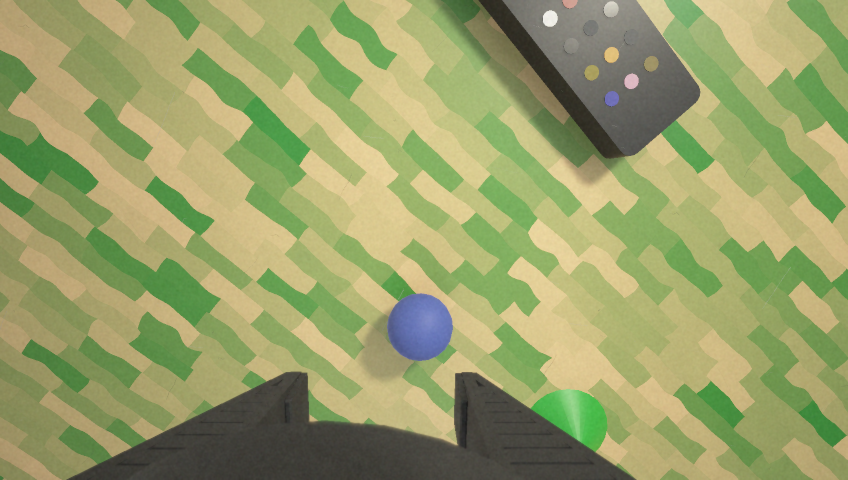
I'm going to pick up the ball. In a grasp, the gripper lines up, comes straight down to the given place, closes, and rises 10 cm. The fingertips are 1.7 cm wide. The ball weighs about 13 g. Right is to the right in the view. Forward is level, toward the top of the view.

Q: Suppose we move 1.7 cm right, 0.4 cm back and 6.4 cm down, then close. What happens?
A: It slips out of the fingers as they lift.

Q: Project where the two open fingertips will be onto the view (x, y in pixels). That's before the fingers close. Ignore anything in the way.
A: (384, 327) and (475, 328)

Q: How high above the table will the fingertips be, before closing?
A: 3.2 cm

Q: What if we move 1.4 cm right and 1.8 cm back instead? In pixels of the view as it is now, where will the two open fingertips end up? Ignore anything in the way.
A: (355, 449) and (496, 449)

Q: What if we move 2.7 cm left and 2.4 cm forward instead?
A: (214, 322) and (366, 323)
